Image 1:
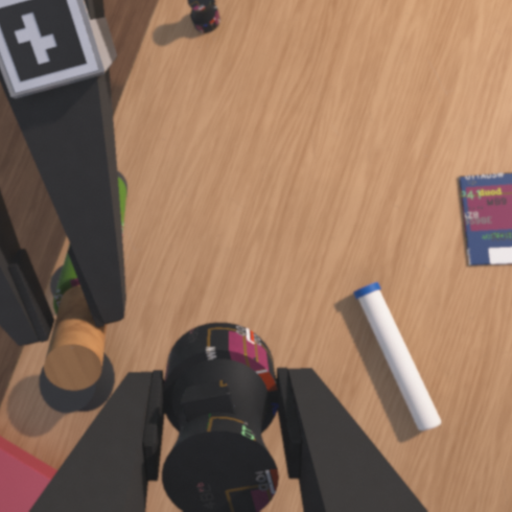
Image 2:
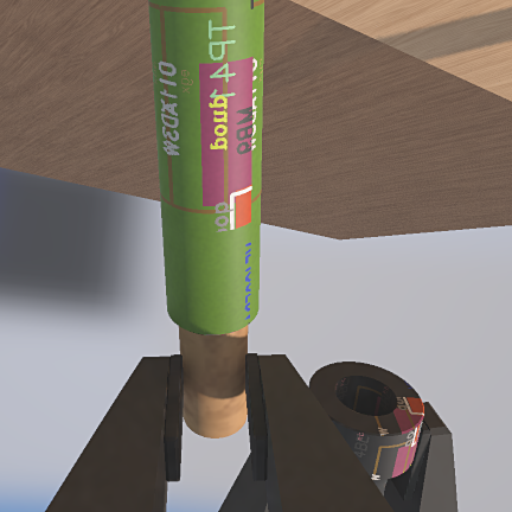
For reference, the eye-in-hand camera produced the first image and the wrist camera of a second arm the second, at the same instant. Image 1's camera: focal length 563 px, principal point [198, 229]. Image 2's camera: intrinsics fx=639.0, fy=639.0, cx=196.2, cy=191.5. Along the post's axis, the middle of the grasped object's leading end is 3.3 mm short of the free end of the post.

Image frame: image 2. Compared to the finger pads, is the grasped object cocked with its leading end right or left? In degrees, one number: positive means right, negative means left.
1
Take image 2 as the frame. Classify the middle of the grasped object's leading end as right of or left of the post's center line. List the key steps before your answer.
Leading end at [365, 394], post at [215, 413]
Gap along the axis ≈ 3.3 mm
Pushed straight on, it lands at [367, 382]
Its miss has a component of 150.5 px right
Scale that way ≈ 5.08 px/mm
Offset = 150.5 / 5.08 = 29.6 mm
Answer: Right
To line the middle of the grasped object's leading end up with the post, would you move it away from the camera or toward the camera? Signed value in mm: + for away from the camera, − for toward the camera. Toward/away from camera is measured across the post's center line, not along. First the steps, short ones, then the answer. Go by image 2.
Image 2: leading end at [365, 394], post at [215, 413]
Image 1: leading end at [220, 368], post at [73, 367]
Let g be the gap along the axis, d the offset away from image 2's camera, and s the offset to the right in image 2
s ≈ 29.6 mm
In image 2 it looks -3.2 mm out along the axis: 0.7 g - 0.71 d + 0.12 s = -3.2
In image 1 it looks -4.1 mm out along the axis: 0.63 g + 0.62 d - 0.47 s = -4.1
Solving: g = 3.2 mm, d = 12.6 mm
Answer: -12.6
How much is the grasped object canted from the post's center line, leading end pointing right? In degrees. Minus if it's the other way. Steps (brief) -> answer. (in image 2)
Leading end at [365, 394]
10 mm back along its center line: [358, 433]
If it were straight, that would be at [361, 429]
The difference has a component of 3.9 px left
At about 4.85 px/mm, that's 3.9 / 4.85 = 0.8 mm
Its rear end leans asin(0.8 / 10) = 5° that way, so its leading end points right
Answer: 5
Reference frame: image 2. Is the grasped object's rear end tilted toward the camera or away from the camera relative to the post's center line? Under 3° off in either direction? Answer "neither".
Toward
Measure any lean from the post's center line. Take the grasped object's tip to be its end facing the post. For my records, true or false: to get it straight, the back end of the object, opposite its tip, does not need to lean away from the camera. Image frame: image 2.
False
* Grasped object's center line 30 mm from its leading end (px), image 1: [219, 471]
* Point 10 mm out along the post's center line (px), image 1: [67, 399]
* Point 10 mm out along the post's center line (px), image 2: [215, 449]
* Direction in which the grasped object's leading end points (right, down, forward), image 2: [0.07, -0.93, -0.36]
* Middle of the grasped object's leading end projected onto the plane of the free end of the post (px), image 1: [218, 359]
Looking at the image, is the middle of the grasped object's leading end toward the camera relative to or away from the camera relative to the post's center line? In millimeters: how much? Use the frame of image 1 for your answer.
Toward, 1.6 mm
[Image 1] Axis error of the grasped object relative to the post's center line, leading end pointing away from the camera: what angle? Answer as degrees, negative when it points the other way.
4
